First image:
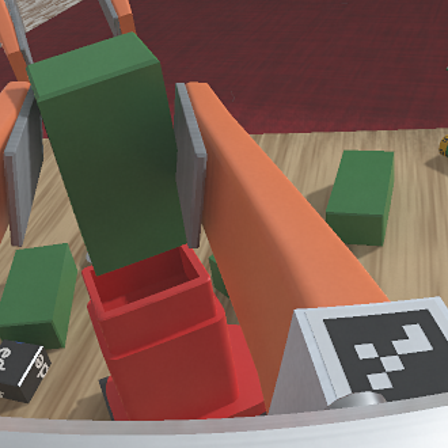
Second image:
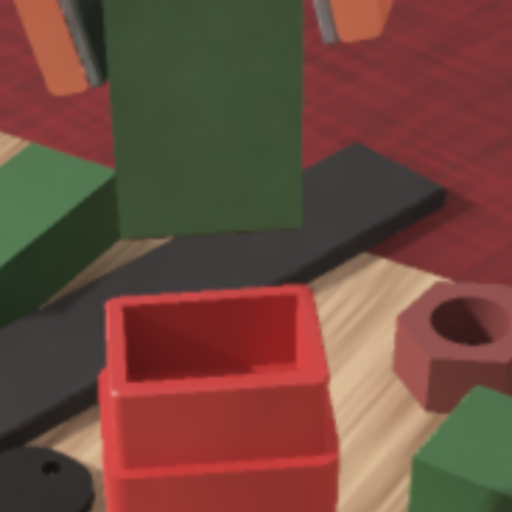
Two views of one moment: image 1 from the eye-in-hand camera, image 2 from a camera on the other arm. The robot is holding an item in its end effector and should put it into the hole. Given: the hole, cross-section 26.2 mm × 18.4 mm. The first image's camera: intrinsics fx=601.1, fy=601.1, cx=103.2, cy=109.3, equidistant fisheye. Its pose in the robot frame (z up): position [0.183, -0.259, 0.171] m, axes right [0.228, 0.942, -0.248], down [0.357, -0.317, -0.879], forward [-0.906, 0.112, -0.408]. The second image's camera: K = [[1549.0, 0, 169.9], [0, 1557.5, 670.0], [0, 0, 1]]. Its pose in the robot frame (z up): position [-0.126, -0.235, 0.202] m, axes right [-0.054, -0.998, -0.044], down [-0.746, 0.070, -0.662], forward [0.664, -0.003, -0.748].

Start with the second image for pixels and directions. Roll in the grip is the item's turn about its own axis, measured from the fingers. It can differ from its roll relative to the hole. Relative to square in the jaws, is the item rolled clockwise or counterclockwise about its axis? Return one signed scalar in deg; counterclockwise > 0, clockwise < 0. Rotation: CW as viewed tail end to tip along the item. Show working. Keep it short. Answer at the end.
Across its tip, its midline runs from (124, 215) to (289, 204)
Square in the fingers, that would run from (126, 204) to (289, 214)
So it's rolled about 16° counterclockwise
=> 16
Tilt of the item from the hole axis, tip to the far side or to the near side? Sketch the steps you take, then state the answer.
Tip at (207, 209)
20 mm back along its center line: (202, 65)
If it were straight, that would be at (203, 72)
The difference has a component of 8.0 px to the far side
At about 3.8 px/mm, that's 8.0 / 3.8 = 2.1 mm
Its tail end leans asin(2.1 / 20) = 6° that way, so its tip points to the near side
=> Near side
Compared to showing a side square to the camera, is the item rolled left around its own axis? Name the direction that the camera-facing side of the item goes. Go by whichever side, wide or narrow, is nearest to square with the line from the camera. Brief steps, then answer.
Across its tip, its midline runs from (124, 215) to (289, 204)
Square to the camera, that would run from (124, 213) to (290, 205)
So it's rolled about 3° right
=> No
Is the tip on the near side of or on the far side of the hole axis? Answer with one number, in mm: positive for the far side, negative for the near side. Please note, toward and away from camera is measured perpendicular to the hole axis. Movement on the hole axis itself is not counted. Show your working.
The second image: tip at (207, 209), hole at (214, 337)
The first image: tip at (136, 238), hole at (142, 274)
Let g be the gap along the axis, d the offset away from the second image's camera, and s the offset to the right in the second image
s ≈ -0.5 mm
In the second image it looks 17.3 mm out along the axis: 0.8 g + 0.59 d = 17.3
In the first image it looks 8.8 mm out along the axis: 0.76 g - 0.64 d - 0.03 s = 8.8
Solving: g = 16.9 mm, d = 6.4 mm
=> 6.4
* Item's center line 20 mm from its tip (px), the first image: (119, 175)
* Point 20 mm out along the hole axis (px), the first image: (125, 215)
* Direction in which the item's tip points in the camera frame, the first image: [0.22, 0.84, 0.50]
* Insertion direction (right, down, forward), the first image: [0.25, 0.88, 0.41]
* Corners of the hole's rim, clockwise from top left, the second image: (122, 305), (297, 293), (311, 370), (126, 383)
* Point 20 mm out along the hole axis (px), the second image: (210, 214)
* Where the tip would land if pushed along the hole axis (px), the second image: (210, 311)
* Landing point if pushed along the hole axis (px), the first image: (150, 288)
